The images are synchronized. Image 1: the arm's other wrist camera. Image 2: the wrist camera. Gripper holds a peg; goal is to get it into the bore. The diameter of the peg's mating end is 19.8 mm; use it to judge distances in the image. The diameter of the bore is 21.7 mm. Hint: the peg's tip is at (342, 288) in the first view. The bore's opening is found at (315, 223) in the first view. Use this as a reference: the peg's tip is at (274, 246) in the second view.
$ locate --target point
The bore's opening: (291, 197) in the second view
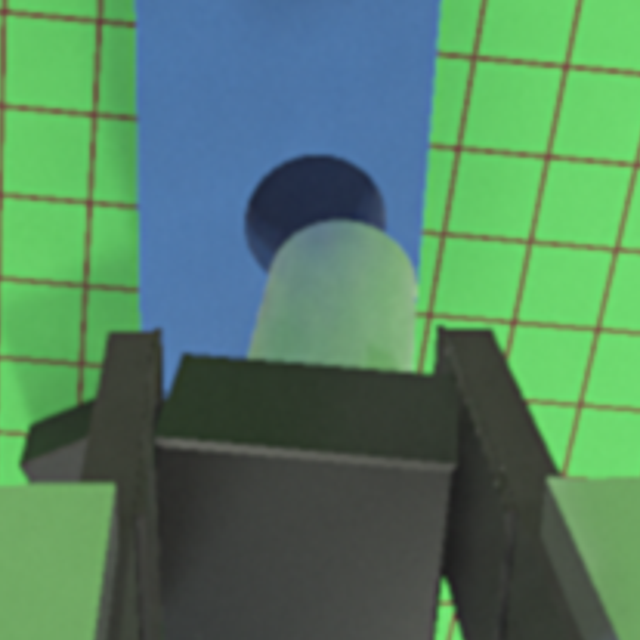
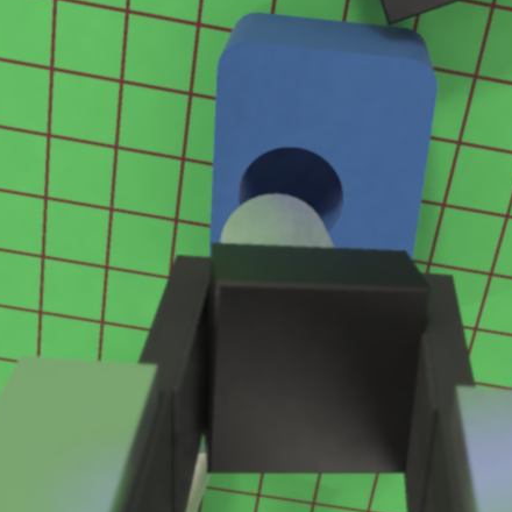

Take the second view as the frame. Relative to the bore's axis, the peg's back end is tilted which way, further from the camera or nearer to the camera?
nearer
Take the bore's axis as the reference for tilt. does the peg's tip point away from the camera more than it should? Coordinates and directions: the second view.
yes
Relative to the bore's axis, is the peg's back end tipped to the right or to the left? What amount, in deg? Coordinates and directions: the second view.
8.4° right
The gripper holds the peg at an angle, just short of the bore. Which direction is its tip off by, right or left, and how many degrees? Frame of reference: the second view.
Left, 8.4 degrees
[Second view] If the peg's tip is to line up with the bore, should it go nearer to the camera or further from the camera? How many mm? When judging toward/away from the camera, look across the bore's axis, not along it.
0.0 mm
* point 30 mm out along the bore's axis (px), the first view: (331, 299)
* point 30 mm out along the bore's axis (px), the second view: (282, 257)
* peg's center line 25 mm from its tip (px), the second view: (289, 294)
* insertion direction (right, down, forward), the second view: [0.01, -0.48, 0.88]
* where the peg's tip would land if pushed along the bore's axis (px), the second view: (282, 195)
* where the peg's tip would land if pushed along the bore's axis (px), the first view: (327, 224)
